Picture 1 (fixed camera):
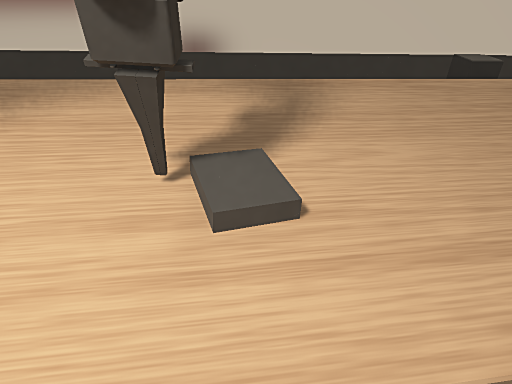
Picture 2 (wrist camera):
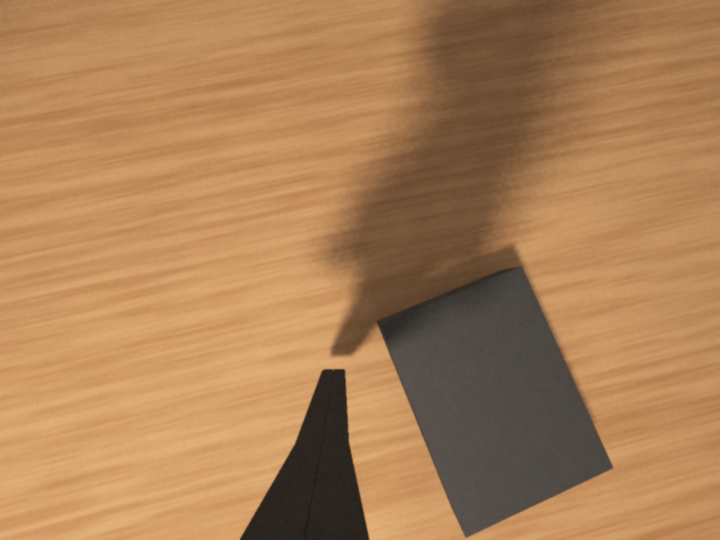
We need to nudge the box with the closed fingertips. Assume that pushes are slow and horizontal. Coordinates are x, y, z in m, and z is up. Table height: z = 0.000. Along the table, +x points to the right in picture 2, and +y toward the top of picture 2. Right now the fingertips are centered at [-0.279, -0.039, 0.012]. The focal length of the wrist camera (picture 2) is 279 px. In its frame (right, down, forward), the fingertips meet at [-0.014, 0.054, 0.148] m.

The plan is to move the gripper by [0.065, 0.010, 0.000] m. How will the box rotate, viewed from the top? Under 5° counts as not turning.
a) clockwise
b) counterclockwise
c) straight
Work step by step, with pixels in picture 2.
The push goes from [333, 372] to [454, 351].
In picture 2, it goes mostly right.
The center of mass is at [485, 388].
The push's line passes above the center of mass.
Pushing right, above the center of mass, turns it clockwise.
Answer: a
